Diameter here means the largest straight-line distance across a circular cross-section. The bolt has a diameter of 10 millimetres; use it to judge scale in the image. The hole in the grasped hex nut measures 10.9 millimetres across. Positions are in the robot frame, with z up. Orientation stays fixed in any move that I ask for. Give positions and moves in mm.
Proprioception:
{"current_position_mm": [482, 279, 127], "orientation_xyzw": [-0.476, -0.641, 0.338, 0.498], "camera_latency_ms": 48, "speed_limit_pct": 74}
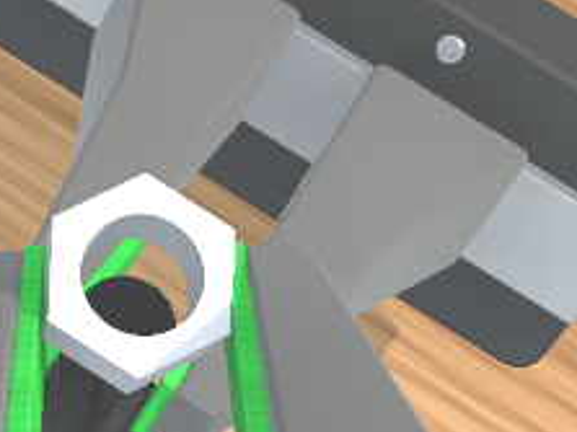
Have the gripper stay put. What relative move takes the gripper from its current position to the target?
[0, 0, 0]
